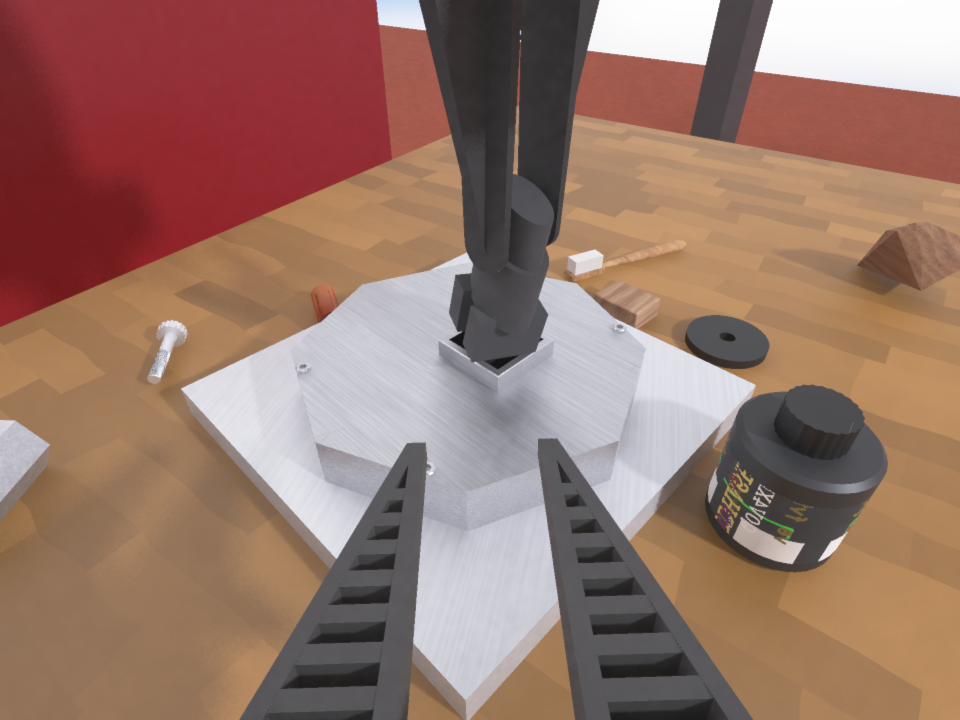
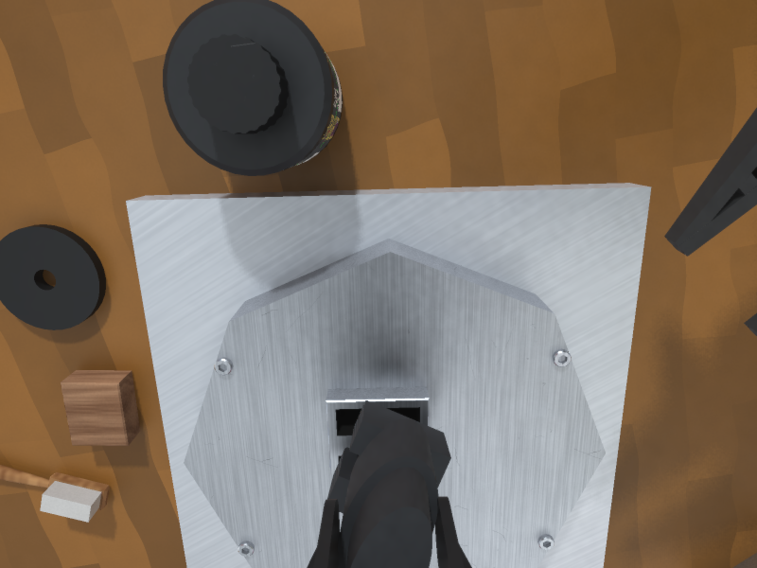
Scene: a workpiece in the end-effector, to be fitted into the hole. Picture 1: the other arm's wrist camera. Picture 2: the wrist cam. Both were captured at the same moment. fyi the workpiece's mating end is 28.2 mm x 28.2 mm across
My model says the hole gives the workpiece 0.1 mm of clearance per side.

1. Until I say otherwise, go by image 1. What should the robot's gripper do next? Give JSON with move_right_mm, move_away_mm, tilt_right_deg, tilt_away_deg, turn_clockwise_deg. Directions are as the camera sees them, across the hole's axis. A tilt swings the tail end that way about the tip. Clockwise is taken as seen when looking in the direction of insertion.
{"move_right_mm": 2.3, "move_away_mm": 2.2, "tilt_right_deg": -10, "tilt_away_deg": 8, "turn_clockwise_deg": -24}

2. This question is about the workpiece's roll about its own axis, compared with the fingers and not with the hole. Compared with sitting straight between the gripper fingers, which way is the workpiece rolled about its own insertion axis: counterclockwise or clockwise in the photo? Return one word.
clockwise

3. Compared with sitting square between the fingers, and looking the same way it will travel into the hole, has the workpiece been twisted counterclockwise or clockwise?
clockwise
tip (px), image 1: (490, 334)
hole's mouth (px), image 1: (496, 339)
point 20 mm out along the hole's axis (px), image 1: (497, 299)
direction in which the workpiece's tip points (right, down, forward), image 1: [-0.17, 0.68, 0.72]
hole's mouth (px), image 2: (378, 444)
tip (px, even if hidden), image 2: (388, 452)
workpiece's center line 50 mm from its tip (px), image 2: (387, 536)
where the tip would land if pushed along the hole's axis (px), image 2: (387, 445)
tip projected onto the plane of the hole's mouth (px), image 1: (490, 342)
